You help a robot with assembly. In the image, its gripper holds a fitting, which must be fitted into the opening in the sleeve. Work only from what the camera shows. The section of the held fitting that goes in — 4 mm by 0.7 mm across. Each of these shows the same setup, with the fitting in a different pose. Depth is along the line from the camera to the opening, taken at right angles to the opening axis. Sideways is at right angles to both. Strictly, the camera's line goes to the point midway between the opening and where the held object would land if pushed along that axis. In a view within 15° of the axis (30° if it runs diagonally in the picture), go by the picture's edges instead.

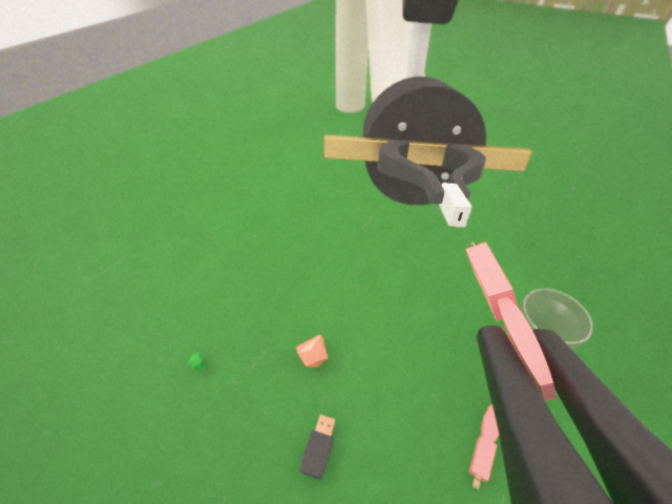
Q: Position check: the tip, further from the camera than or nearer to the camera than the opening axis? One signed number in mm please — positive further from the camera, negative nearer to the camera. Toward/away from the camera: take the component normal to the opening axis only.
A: -1
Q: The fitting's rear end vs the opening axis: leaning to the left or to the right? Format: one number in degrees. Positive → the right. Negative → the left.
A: -1
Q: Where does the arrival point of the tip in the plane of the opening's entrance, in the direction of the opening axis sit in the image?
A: [457, 216]

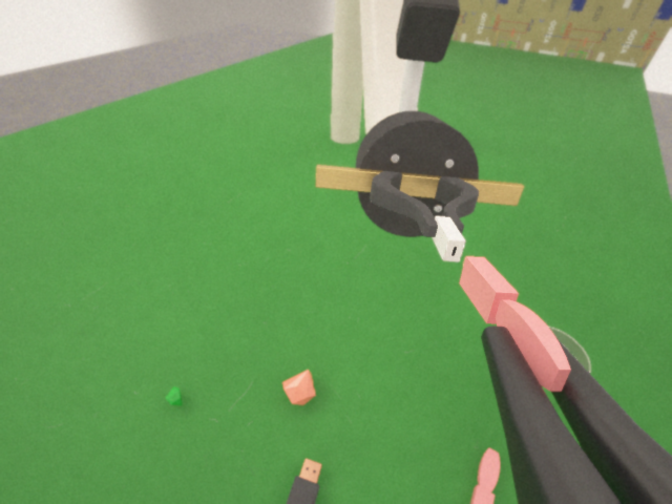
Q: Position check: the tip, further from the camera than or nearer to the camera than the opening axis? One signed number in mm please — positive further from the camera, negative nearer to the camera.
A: -1
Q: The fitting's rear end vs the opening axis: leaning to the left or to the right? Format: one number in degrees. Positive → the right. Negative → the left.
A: 5
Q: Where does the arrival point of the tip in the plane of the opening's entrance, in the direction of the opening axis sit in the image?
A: [456, 247]

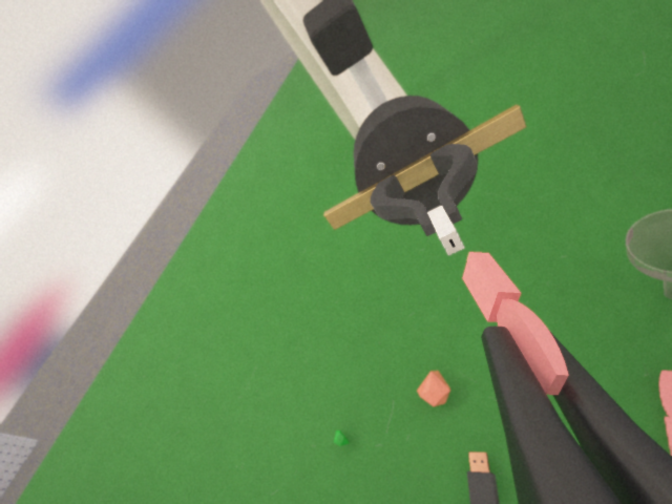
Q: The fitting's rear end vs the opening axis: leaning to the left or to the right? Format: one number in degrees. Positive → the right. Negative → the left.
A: 3
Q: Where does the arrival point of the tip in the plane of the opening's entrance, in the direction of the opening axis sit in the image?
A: [459, 240]

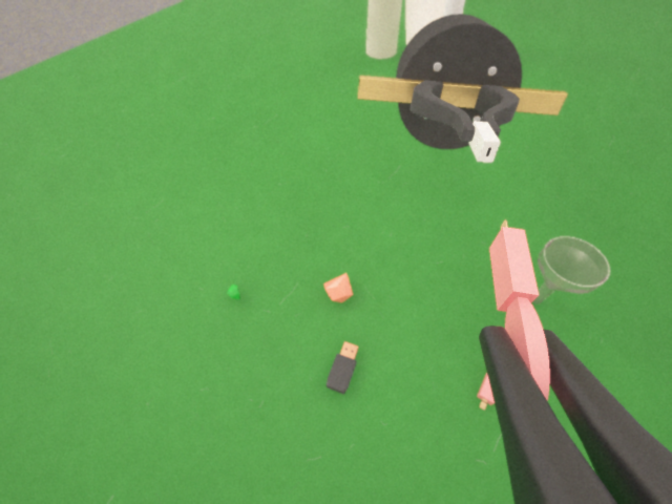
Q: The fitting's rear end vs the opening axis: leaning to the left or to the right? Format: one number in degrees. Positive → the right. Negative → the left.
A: -10
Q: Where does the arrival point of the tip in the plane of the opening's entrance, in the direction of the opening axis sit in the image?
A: [472, 155]

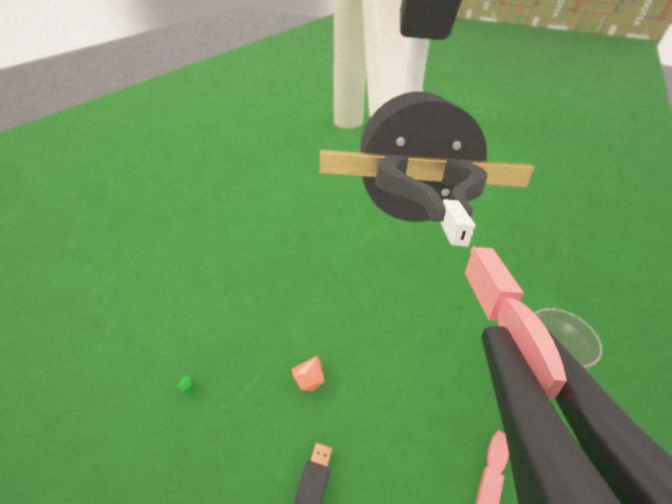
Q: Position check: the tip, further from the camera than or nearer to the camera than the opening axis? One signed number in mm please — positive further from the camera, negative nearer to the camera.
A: 0
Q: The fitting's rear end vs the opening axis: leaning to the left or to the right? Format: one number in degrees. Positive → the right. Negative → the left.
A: 0
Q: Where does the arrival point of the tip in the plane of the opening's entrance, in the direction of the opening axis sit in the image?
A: [463, 235]

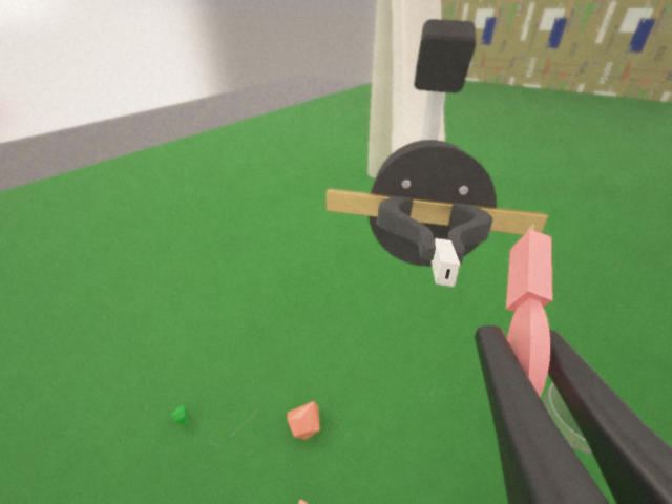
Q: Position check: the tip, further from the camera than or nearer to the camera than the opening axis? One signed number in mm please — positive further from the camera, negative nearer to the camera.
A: -3
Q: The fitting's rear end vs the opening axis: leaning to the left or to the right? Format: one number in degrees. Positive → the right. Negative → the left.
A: -26
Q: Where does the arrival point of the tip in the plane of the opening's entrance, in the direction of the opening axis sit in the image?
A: [527, 225]

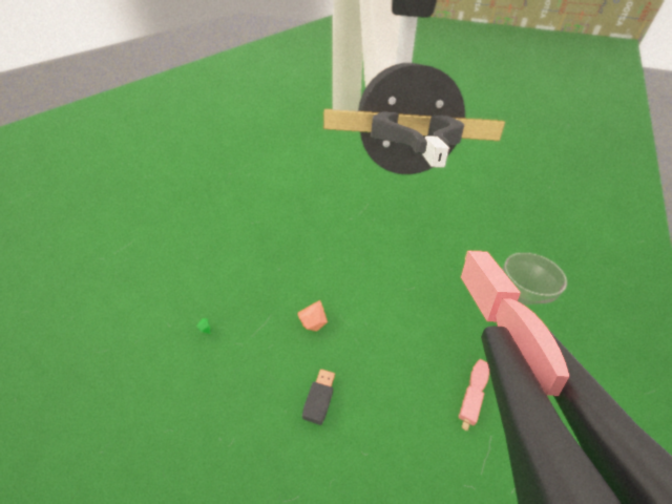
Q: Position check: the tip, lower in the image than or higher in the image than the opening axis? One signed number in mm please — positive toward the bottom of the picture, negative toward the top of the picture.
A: 20
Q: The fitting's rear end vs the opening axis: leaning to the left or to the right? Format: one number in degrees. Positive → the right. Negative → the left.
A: 1
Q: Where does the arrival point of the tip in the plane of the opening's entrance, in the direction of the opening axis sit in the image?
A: [430, 193]

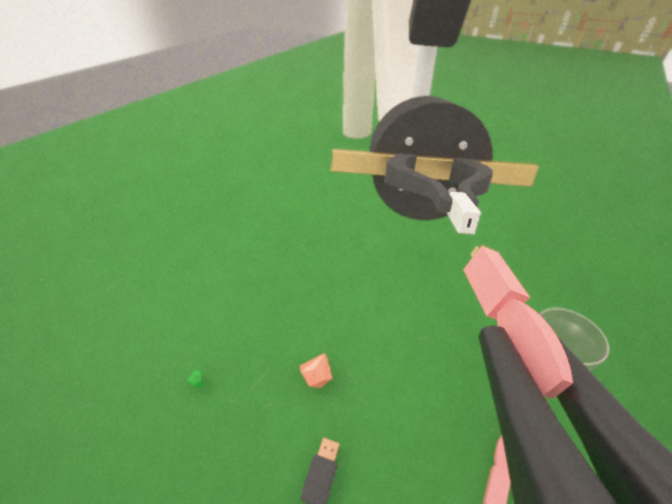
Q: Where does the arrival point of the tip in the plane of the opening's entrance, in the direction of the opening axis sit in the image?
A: [459, 227]
